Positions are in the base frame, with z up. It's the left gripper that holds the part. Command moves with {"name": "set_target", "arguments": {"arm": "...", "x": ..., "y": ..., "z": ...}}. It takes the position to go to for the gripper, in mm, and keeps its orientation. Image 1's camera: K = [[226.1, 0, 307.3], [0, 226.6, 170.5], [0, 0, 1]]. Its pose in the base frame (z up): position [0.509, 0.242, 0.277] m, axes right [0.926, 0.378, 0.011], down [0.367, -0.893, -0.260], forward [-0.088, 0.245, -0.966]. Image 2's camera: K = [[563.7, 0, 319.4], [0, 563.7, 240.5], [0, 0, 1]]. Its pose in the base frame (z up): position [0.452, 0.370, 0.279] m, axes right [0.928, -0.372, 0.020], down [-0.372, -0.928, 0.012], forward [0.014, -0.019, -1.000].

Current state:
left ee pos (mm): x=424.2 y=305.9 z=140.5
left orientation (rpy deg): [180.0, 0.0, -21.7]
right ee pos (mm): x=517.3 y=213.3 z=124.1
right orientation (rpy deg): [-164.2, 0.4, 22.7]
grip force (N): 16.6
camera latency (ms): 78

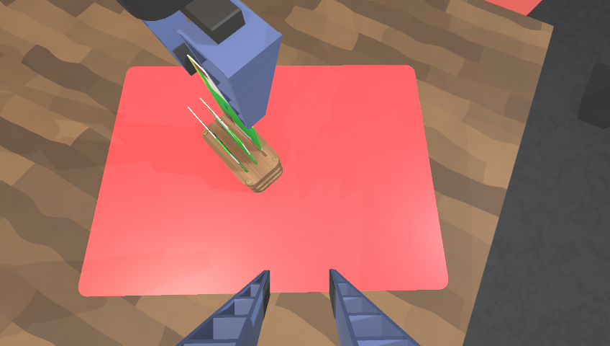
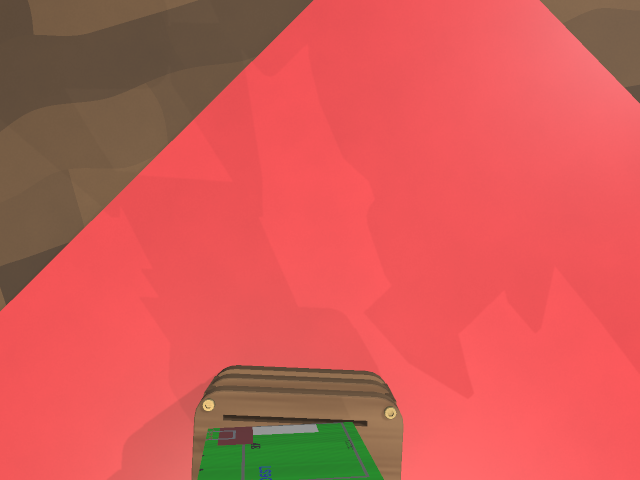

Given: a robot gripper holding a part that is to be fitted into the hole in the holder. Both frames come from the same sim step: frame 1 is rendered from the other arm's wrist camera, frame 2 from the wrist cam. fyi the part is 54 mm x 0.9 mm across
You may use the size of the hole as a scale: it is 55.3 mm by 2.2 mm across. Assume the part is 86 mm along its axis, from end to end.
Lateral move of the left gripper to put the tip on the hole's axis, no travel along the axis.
{"name": "set_target", "arguments": {"arm": "left", "x": 429.2, "y": 304.4, "z": 140.5}}
